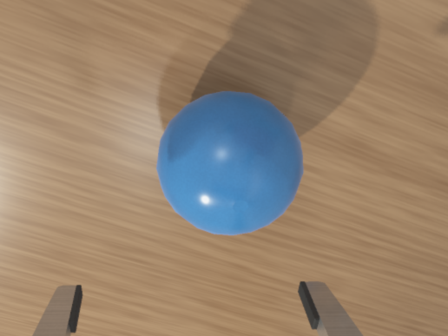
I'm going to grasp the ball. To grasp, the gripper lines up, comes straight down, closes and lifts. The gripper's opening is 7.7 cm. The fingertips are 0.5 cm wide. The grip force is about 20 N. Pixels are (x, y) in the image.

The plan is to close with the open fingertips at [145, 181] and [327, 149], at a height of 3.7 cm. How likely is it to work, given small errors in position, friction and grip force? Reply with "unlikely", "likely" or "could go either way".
likely
